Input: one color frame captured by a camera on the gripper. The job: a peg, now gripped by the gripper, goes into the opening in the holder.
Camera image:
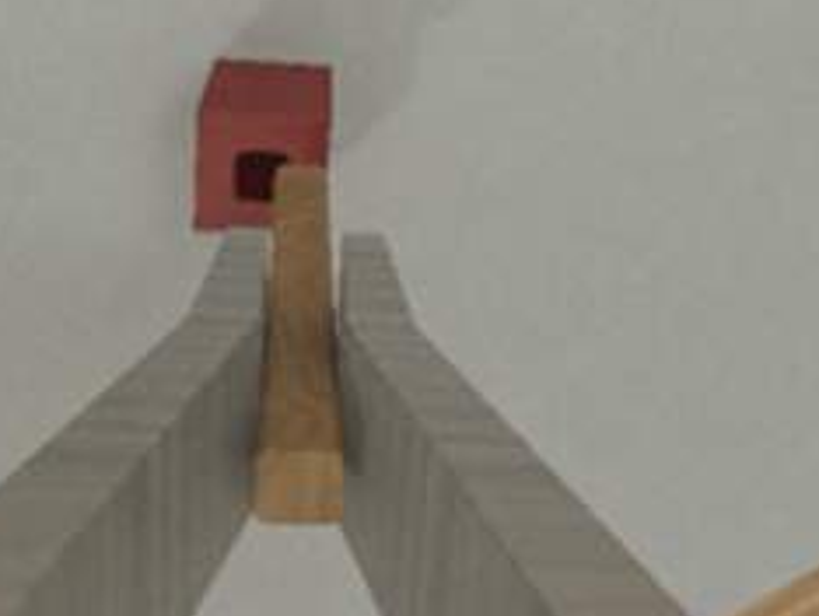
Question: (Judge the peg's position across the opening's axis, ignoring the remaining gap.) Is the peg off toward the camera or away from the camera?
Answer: toward the camera
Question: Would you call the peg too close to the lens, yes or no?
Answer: Yes
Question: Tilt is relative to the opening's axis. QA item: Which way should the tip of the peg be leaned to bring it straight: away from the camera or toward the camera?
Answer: The tip should be leaned 2° toward the camera.
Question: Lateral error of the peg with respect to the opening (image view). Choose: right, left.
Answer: Right
